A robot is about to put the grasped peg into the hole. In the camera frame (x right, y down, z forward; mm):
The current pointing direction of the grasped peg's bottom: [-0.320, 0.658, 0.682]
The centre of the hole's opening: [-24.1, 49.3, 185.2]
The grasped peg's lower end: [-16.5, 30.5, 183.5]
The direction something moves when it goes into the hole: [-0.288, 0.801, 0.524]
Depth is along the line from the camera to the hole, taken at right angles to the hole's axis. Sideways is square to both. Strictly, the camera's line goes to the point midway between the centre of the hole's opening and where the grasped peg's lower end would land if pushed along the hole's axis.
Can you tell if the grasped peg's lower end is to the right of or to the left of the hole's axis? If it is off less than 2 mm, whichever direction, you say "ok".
ok

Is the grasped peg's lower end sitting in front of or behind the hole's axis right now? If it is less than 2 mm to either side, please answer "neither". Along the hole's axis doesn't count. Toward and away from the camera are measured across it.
behind

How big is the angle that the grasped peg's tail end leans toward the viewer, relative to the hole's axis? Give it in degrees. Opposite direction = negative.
12

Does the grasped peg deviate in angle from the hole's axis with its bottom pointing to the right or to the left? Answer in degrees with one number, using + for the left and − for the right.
4
